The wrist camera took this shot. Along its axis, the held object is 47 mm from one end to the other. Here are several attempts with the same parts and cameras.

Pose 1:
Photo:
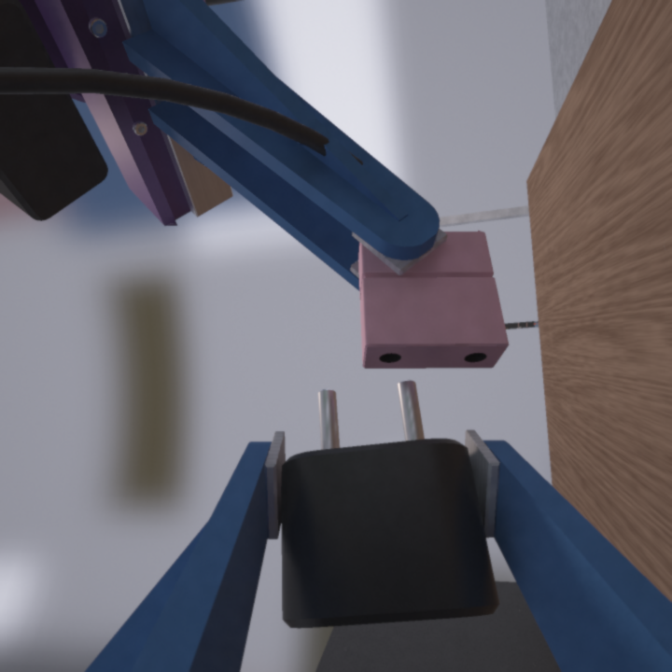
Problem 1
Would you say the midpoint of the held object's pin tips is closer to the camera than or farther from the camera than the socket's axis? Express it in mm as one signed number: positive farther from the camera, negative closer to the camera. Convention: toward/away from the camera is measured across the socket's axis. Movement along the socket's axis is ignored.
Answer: +7.7

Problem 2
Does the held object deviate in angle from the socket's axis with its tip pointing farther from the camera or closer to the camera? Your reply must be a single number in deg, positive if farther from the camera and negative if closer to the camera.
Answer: -0.6

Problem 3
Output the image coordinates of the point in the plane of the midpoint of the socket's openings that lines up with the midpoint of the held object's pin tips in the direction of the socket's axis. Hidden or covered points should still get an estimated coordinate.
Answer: [365, 376]

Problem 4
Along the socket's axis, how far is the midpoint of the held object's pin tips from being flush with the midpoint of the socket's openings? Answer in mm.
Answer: 2.7 mm

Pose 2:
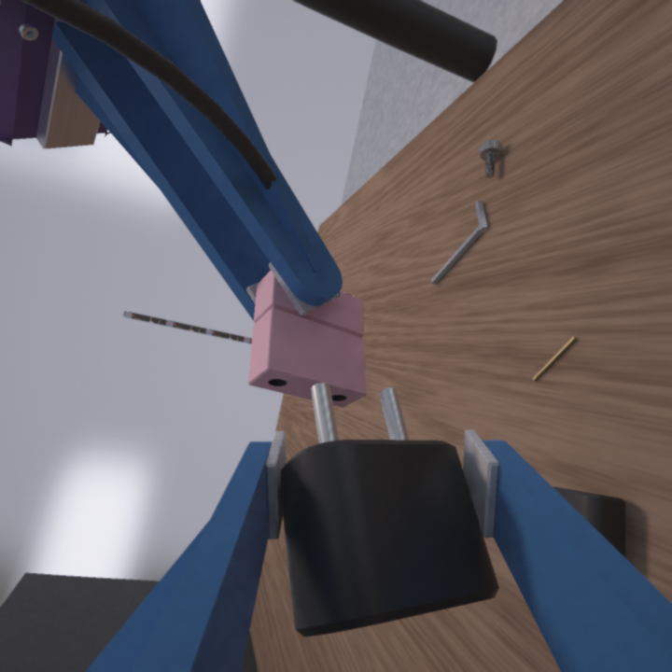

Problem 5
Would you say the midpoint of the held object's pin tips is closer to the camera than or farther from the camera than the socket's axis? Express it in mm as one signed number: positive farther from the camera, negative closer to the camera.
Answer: -12.8

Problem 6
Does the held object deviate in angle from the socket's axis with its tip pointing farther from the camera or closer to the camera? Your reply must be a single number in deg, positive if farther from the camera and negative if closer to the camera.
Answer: +1.7

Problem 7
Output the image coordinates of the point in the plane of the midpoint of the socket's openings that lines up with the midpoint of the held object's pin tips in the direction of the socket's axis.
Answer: [354, 370]

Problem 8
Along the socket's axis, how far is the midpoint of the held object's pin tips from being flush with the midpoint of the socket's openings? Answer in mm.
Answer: 4.7 mm

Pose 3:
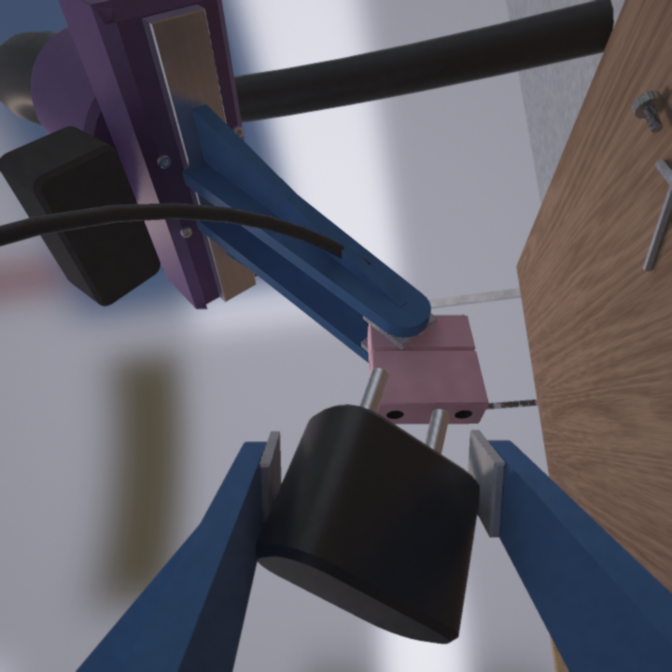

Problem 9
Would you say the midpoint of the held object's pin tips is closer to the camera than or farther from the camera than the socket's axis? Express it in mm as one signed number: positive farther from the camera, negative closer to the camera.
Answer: -18.7

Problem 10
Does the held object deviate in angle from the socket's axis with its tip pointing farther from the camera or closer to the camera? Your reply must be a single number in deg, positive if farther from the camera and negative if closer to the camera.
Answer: +4.6

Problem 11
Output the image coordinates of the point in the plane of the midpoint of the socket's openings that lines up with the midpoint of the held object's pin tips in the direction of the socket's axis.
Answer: [410, 379]

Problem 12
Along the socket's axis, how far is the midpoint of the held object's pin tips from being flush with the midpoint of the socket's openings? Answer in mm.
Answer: 3.8 mm

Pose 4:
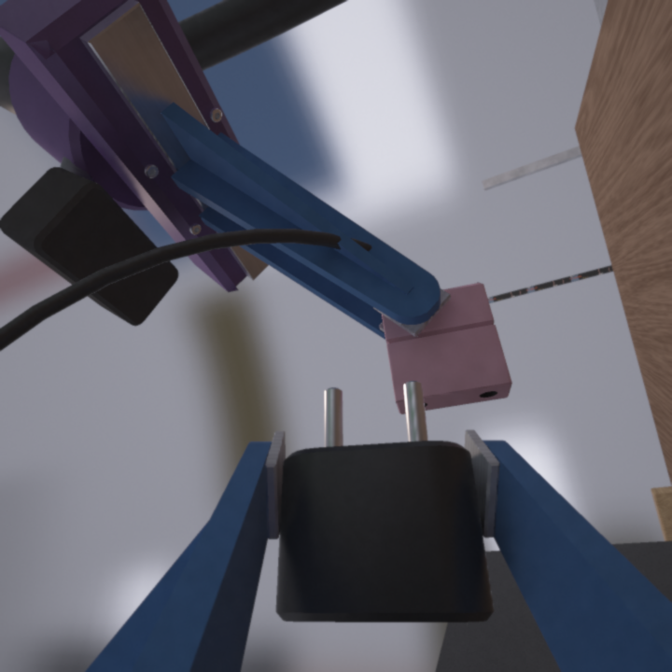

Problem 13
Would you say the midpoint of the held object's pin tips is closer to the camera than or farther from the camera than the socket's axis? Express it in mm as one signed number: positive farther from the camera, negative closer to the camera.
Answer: -22.4

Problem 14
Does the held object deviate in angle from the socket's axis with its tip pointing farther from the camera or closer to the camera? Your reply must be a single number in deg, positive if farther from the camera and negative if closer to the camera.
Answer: +2.1

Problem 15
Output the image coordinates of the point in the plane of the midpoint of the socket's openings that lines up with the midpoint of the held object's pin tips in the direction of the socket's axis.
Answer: [372, 382]

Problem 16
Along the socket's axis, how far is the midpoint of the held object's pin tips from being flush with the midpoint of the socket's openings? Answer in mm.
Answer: 1.0 mm

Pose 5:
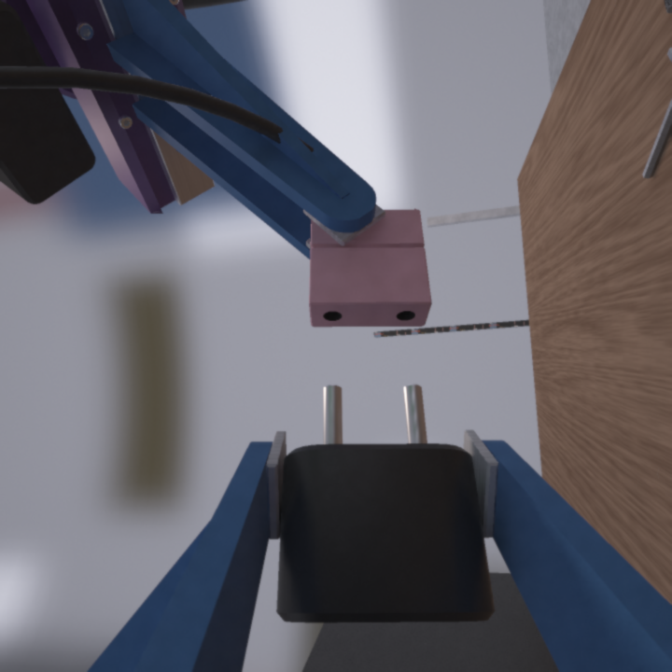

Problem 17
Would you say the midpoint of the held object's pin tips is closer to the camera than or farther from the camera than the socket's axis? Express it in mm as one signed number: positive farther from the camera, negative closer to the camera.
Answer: 0.0

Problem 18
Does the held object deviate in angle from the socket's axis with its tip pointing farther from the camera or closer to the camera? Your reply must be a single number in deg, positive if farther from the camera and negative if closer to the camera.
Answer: 0.0

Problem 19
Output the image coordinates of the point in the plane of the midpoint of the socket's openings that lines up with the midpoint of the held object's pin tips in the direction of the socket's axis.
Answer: [369, 316]

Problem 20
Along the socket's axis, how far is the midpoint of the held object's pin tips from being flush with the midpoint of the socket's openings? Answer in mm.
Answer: 19.8 mm

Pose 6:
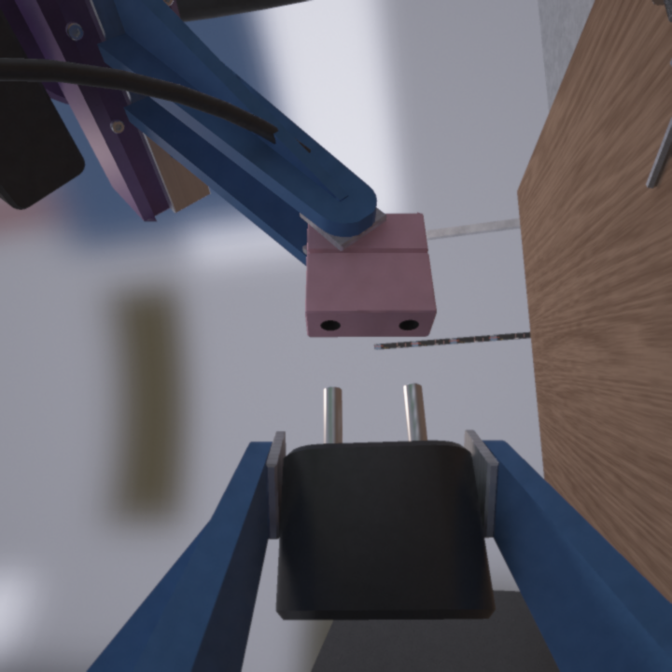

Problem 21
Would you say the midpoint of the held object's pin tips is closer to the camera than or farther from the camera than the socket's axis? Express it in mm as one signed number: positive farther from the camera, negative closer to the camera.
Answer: +6.6

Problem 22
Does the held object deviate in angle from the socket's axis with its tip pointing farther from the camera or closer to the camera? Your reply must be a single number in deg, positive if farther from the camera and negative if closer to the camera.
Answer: 0.0

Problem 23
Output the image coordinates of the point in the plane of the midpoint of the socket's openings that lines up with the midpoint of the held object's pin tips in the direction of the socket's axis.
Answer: [370, 339]

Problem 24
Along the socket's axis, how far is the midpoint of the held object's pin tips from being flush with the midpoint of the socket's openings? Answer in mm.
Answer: 13.3 mm

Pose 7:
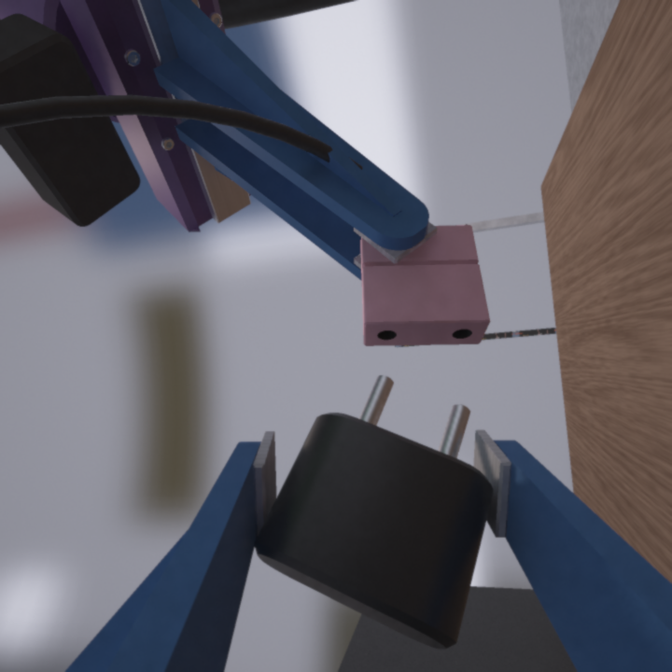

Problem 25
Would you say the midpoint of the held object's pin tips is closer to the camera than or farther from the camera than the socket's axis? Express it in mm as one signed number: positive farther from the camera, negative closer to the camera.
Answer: +1.0

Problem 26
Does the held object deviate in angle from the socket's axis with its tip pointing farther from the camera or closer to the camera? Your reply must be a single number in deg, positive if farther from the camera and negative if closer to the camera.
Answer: +8.6

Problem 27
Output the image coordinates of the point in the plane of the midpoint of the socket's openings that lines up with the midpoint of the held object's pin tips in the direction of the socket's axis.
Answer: [417, 337]

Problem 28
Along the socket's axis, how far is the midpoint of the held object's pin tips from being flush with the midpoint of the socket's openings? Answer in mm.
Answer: 15.5 mm

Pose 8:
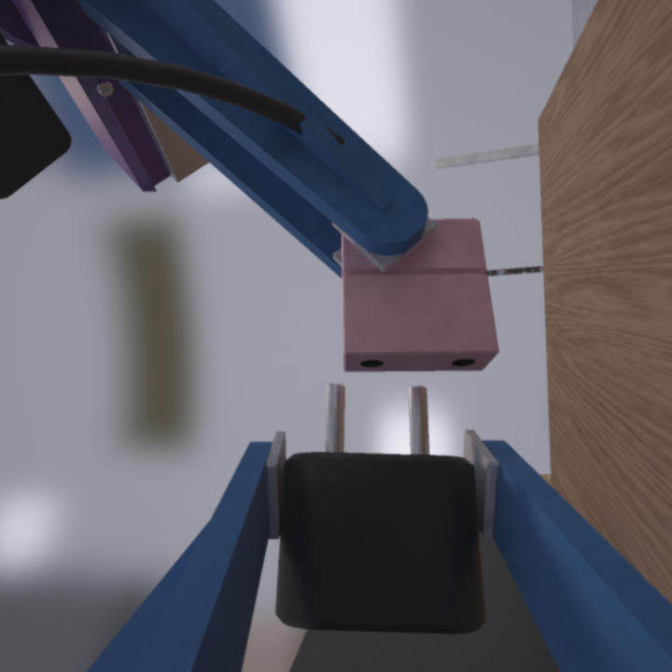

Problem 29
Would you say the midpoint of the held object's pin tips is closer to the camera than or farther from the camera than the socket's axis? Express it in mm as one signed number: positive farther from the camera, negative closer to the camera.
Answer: +12.2

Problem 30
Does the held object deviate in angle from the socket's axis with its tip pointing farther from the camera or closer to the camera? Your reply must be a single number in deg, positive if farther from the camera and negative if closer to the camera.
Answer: -0.4

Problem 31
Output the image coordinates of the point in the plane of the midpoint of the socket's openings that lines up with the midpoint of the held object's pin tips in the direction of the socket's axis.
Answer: [376, 382]

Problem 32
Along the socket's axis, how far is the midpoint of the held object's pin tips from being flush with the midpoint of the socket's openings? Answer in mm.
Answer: 1.0 mm
